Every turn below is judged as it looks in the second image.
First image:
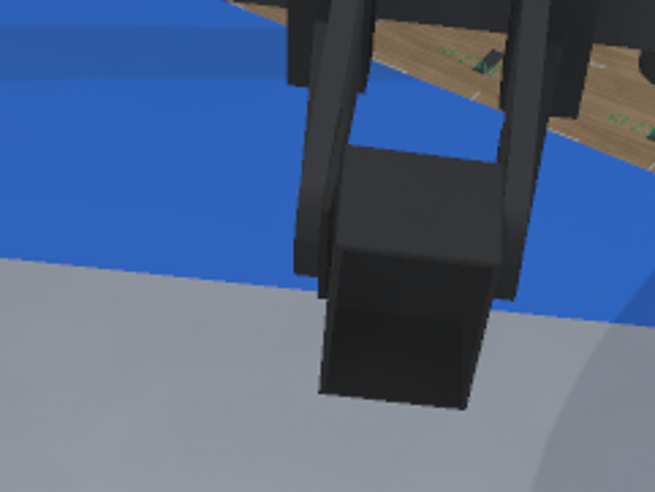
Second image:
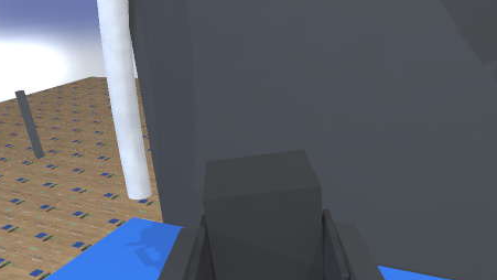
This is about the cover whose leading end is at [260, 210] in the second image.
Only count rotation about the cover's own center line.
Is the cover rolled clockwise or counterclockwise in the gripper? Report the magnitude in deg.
3° counterclockwise
